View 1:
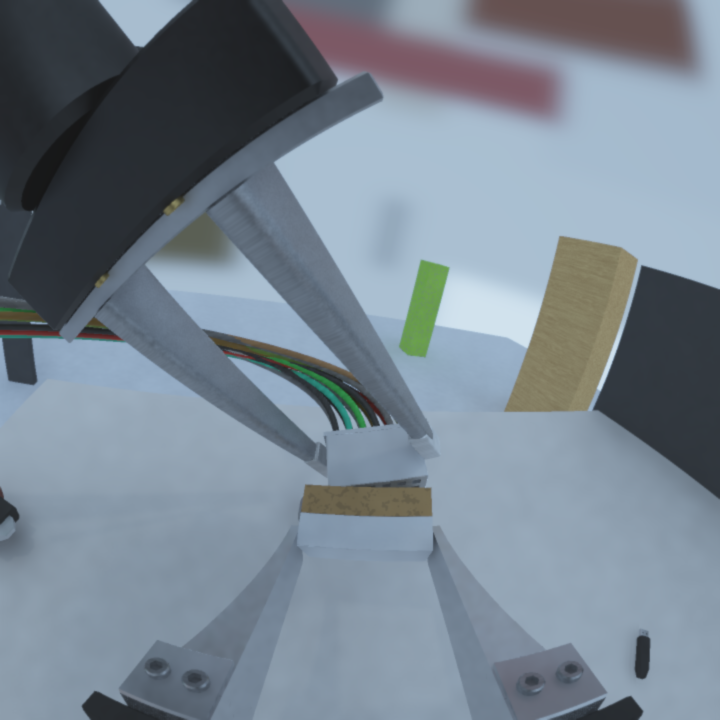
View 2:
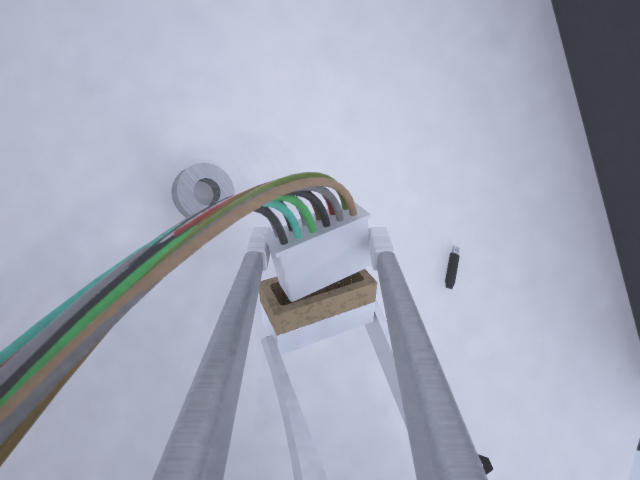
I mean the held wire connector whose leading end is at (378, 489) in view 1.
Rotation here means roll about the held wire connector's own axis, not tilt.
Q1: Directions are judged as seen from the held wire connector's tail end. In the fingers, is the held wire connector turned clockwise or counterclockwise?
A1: counterclockwise

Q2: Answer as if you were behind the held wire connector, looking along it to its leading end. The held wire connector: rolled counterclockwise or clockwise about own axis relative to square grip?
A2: counterclockwise

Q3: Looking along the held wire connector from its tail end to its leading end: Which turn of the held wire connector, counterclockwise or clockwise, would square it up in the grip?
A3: clockwise

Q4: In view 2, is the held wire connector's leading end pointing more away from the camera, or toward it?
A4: away
